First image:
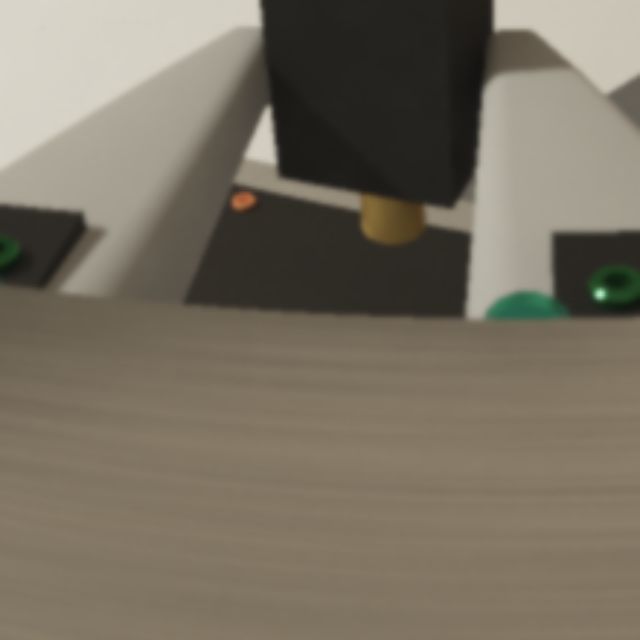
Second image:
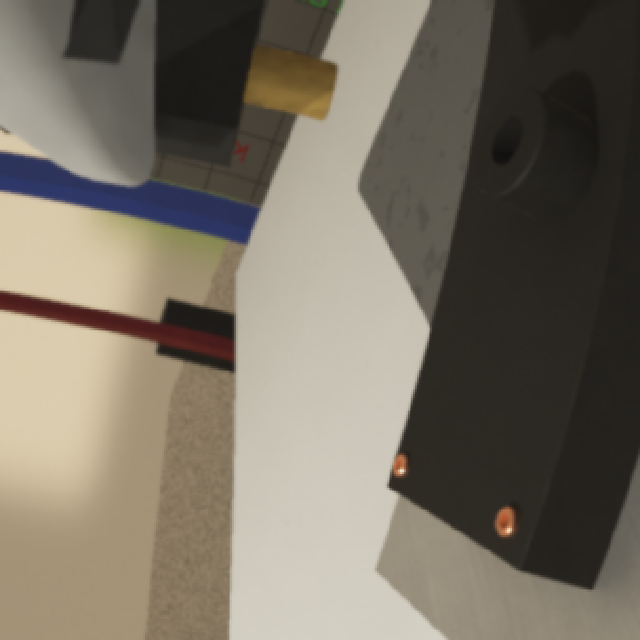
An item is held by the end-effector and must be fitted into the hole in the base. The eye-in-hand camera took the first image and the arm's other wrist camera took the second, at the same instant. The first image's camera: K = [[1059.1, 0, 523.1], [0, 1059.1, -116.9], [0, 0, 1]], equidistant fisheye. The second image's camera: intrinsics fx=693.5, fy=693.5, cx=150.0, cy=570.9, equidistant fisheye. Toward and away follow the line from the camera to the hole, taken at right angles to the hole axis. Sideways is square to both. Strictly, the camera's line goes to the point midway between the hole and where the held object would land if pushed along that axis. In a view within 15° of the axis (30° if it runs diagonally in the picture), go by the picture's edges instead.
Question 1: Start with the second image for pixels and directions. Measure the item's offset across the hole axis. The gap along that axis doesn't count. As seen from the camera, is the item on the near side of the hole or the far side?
near
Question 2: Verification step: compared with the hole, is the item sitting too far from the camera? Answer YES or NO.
NO
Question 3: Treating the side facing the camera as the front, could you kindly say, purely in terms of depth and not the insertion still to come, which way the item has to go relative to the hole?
Toward the back
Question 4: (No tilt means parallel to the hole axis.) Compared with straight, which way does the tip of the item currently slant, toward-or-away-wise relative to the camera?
Toward the camera
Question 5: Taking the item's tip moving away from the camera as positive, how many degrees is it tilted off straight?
-7°
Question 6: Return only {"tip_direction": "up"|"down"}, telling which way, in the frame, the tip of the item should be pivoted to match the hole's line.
{"tip_direction": "down"}
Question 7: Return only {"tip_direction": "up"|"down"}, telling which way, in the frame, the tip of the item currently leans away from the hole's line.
{"tip_direction": "up"}
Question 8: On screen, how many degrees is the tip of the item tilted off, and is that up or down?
5°, up
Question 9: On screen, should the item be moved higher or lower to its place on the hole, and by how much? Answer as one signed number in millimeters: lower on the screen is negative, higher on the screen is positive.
+3.5 mm
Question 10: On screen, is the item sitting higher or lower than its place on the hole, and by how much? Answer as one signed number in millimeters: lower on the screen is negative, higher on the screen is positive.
-3.5 mm
